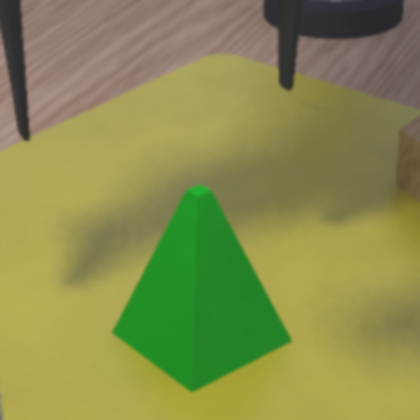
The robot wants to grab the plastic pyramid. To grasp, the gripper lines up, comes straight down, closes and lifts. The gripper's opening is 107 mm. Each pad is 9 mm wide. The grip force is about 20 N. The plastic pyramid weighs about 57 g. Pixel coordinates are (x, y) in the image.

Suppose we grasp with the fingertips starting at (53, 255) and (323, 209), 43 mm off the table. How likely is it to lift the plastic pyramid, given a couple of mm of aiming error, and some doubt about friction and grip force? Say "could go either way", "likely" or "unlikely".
could go either way
